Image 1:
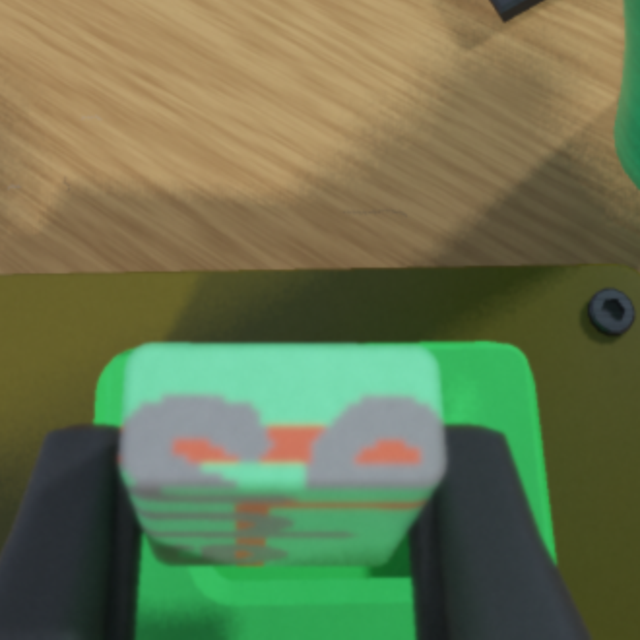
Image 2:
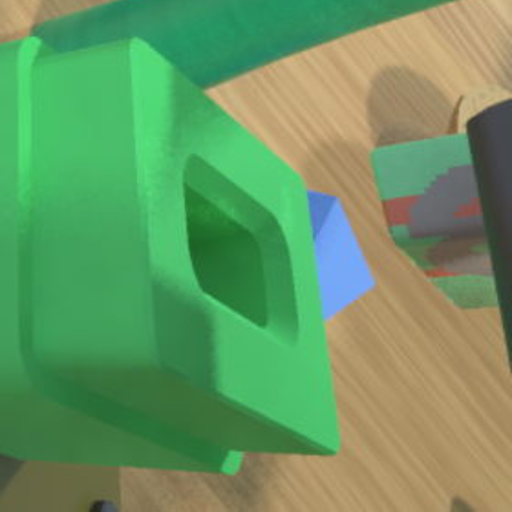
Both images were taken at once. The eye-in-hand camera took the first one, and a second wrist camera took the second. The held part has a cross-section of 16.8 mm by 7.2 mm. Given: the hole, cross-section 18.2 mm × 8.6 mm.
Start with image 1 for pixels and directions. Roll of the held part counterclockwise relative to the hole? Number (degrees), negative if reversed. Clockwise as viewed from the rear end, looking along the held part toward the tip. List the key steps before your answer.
Across its tip, its midline runs from [152, 508] to [391, 509]
Matched to the hole, that would run from [152, 511] to [391, 507]
So it's rolled about 1° clockwise
So: -1
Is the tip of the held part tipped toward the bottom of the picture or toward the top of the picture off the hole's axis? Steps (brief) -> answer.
Tip at [272, 509]
20 mm back along its center line: [279, 444]
If it were straight, that would be at [271, 471]
The difference has a component of 26.6 px toward the top of the picture
At about 19.13 px/mm, that's 26.6 / 19.13 = 1.4 mm
Its rear end leans asin(1.4 / 20) = 4° that way, so its tip points toward the bottom of the picture
So: down
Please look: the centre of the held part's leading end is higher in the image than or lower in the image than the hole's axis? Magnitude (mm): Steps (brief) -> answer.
Tip at [272, 509], hole at [323, 516]
Gap along the axis ≈ 12.9 mm
Pushed straight in, it lands at [272, 526]
Its miss has a component of 10.1 px toward the bottom of the picture
Scale that way ≈ 14.07 px/mm
Offset = 10.1 / 14.07 = 0.7 mm
So: lower, 0.7 mm
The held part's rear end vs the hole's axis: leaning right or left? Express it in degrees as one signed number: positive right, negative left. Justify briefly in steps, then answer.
Tip at [272, 509]
20 mm back along its center line: [279, 444]
If it were straight, that would be at [271, 471]
The difference has a component of 7.9 px right
At about 17.55 px/mm, that's 7.9 / 17.55 = 0.5 mm
Its rear end leans asin(0.5 / 20) = 1° that way, so its tip points left
So: 1
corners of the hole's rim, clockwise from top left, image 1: [209, 460], [433, 455], [442, 575], [208, 580]
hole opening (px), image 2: [243, 253]
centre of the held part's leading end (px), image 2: [415, 232]
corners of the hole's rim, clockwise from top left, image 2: [191, 168], [281, 236], [292, 333], [199, 273]
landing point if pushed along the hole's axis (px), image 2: [223, 247]
